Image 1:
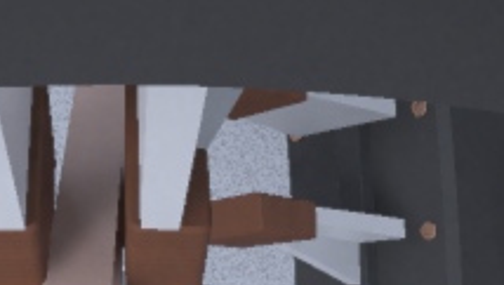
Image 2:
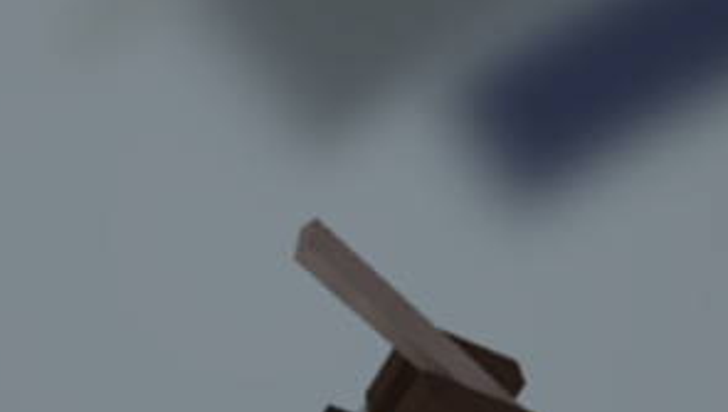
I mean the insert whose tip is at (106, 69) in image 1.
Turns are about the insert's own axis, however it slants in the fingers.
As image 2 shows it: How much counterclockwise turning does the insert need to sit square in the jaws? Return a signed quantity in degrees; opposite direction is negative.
14
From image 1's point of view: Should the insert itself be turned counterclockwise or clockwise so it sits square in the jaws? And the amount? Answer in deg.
clockwise, 14 degrees
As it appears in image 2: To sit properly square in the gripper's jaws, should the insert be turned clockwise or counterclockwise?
counterclockwise
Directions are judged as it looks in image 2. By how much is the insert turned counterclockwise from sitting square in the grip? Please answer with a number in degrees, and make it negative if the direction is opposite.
-14
